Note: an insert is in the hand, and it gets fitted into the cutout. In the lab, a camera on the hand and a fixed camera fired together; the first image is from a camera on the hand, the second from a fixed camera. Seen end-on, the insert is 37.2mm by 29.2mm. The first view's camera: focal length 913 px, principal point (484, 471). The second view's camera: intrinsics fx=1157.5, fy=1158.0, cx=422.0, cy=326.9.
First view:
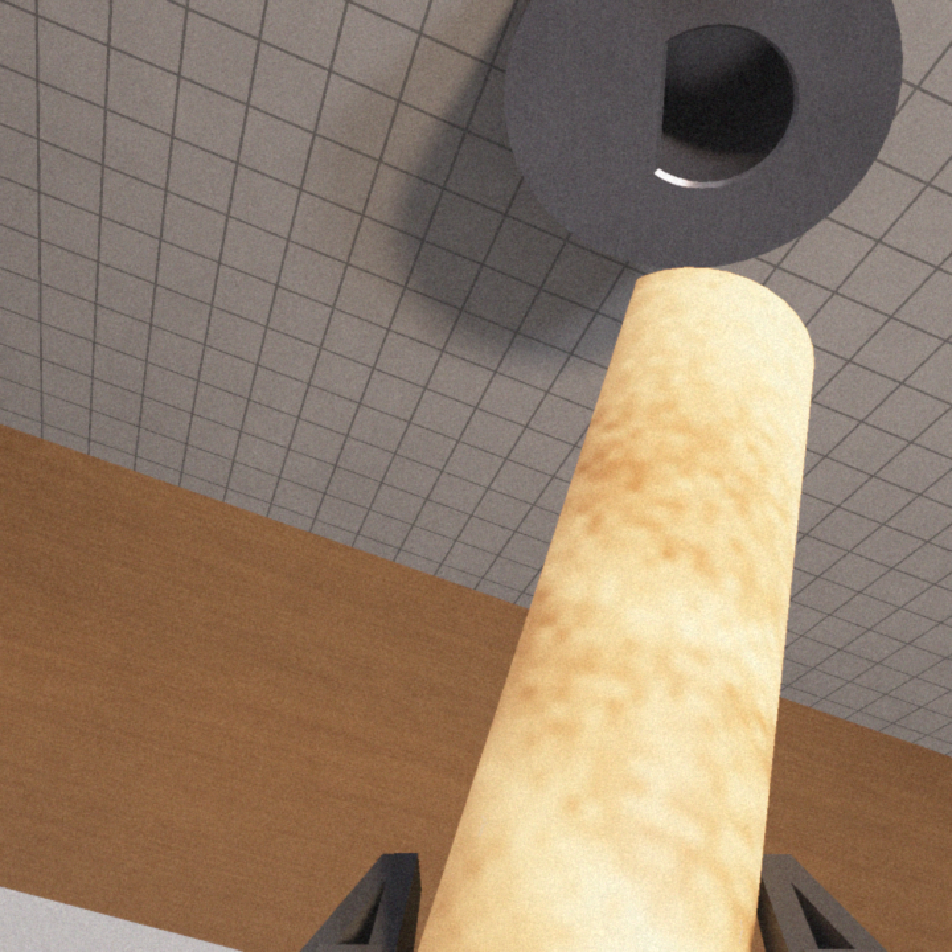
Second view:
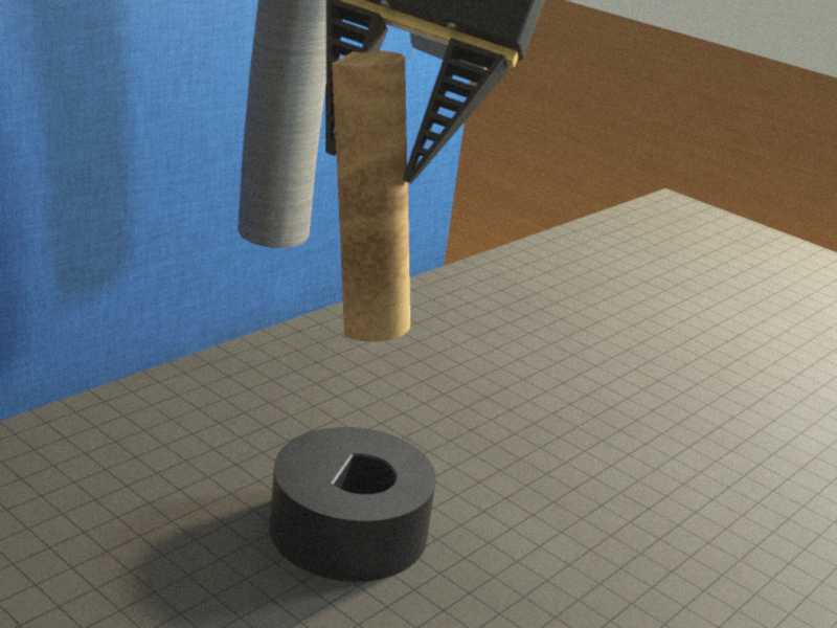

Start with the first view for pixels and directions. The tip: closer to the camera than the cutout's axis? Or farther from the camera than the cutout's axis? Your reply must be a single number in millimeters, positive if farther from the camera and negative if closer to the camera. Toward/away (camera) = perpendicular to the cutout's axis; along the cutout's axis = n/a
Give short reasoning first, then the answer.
The first view: tip at (696, 362), cutout at (709, 111)
The second view: tip at (374, 326), cutout at (361, 473)
Let g be the gap along the axis, d the offset away from the first view's camera, and s the offset to the right in the first view
s ≈ -2.7 mm
In the first view it looks 38.9 mm out along the axis: 0.44 g + 0.9 d + 0.01 s = 38.9
In the second view it looks 75.1 mm out along the axis: 0.82 g - 0.56 d - 0.1 s = 75.1
Solving: g = 90.6 mm, d = -1.0 mm
Answer: -1.0

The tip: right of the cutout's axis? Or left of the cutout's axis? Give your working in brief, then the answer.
Tip at (696, 362), cutout at (709, 111)
Gap along the axis ≈ 89.9 mm
Pushed straight in, it lands at (698, 107)
Its miss has a component of 11.9 px left
Scale that way ≈ 4.45 px/mm
Offset = 11.9 / 4.45 = 2.7 mm
Answer: Left

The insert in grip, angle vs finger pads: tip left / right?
Right

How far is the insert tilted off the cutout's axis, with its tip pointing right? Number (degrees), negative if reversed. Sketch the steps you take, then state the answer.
Tip at (696, 362)
50 mm back along its center line: (639, 603)
If it were straight, that would be at (694, 612)
The difference has a component of 54.4 px left
At about 7.74 px/mm, that's 54.4 / 7.74 = 7.0 mm
Its rear end leans asin(7.0 / 50) = 8° that way, so its tip points right
Answer: 8
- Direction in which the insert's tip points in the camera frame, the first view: [0.30, -0.71, 0.63]
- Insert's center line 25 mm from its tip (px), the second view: (372, 281)
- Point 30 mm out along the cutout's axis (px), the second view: (366, 427)
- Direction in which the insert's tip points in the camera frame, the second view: [0.01, 0.91, 0.41]
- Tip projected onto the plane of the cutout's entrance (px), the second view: (357, 471)

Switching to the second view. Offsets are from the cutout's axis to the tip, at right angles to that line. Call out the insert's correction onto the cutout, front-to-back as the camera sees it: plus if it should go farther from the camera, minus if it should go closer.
-1.7 mm
